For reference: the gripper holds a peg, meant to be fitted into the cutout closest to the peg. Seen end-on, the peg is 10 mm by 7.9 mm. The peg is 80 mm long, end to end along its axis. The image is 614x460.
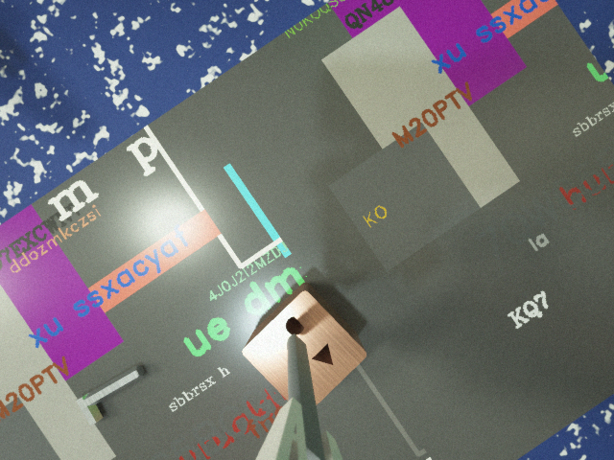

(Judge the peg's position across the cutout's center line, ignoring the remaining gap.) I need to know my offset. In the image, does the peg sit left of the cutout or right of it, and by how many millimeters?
Right of it, 2.1 mm
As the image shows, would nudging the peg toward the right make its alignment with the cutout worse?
Yes
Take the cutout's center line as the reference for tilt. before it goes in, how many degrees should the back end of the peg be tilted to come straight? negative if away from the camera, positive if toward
+3.7°
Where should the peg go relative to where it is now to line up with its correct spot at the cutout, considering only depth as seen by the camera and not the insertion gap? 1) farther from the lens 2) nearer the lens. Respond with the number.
2
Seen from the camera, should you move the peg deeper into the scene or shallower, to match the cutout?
Shallower
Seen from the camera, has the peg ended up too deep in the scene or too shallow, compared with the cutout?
Too deep
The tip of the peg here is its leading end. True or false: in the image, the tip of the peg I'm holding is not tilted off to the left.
False
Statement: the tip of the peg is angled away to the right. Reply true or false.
false
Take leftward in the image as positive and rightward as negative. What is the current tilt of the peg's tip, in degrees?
4.9°
